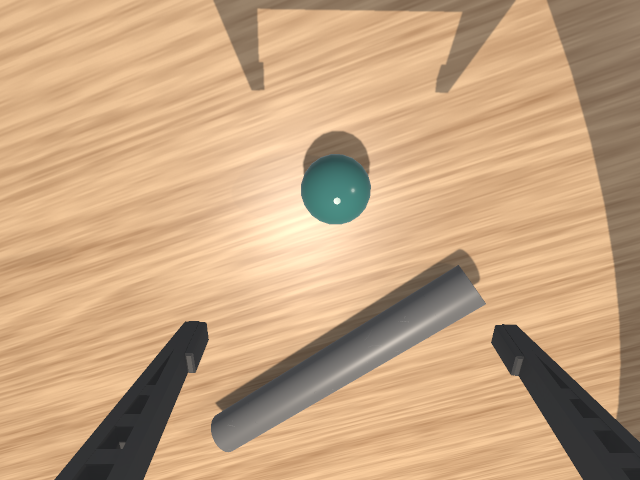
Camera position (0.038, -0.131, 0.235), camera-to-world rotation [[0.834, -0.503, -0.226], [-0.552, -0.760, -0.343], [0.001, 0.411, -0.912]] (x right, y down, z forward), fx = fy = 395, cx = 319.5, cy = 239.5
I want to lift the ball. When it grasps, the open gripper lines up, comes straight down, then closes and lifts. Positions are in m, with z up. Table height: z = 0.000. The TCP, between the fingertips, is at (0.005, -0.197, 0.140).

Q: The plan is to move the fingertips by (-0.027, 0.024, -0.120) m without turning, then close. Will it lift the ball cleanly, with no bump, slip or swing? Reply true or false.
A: false

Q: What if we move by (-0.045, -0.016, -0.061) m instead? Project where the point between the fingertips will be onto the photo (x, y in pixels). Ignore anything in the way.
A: (278, 317)

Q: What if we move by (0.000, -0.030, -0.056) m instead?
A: (376, 299)

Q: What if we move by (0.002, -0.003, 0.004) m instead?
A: (364, 344)

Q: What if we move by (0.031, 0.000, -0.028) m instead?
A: (422, 239)

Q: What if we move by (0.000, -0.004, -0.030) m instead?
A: (350, 289)

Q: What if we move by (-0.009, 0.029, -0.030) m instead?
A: (278, 232)

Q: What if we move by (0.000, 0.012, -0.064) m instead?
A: (326, 221)

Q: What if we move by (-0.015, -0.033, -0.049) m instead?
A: (352, 329)
